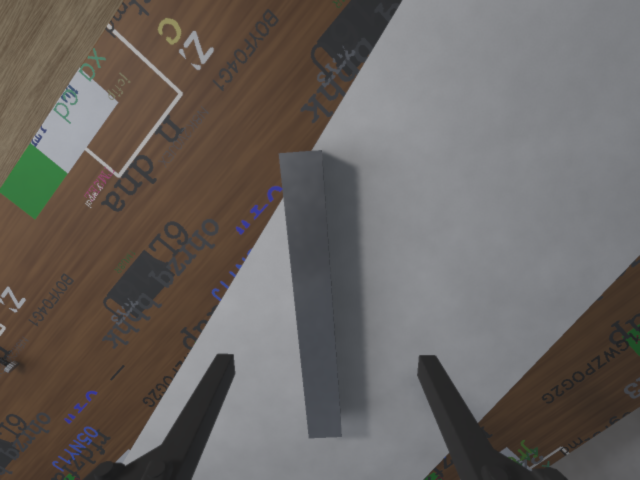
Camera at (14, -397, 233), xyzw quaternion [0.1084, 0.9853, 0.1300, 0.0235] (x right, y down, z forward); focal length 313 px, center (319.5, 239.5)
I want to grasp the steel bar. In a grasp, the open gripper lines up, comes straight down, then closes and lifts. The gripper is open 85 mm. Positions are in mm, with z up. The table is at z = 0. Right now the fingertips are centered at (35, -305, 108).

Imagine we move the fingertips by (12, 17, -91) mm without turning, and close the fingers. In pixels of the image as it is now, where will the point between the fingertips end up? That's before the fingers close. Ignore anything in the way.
(315, 309)

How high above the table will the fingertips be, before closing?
17 mm

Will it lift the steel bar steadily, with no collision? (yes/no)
yes
